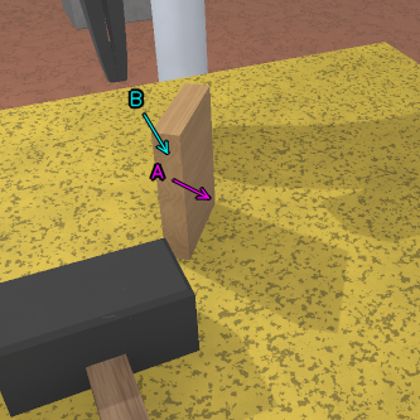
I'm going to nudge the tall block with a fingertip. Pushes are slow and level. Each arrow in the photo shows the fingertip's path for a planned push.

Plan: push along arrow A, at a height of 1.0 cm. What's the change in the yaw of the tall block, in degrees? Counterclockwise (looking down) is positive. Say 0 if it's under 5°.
-25
